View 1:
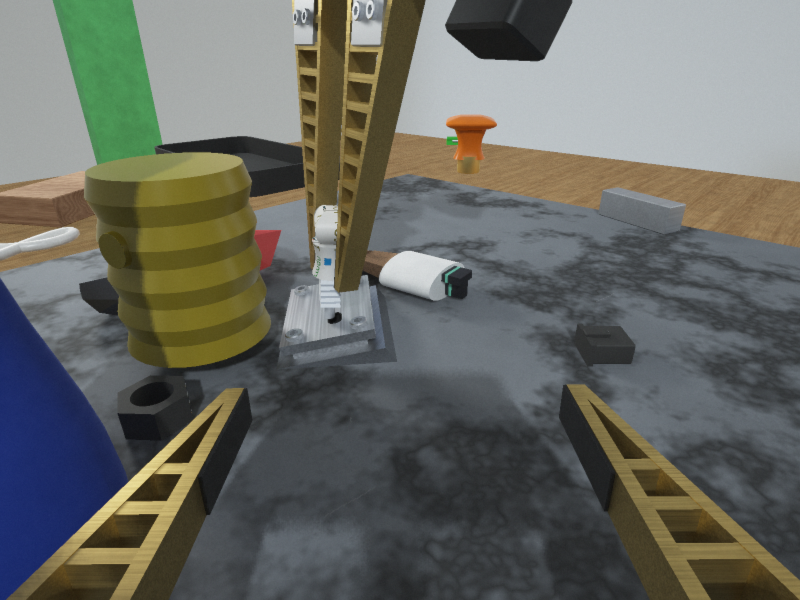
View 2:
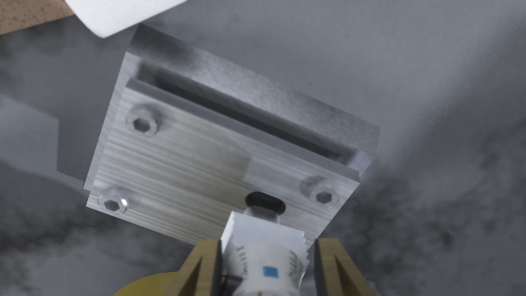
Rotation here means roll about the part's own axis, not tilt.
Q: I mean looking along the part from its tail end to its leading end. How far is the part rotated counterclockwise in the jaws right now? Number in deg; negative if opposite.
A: -21
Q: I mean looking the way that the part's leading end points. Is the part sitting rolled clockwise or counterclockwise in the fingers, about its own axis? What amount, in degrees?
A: clockwise, 21°
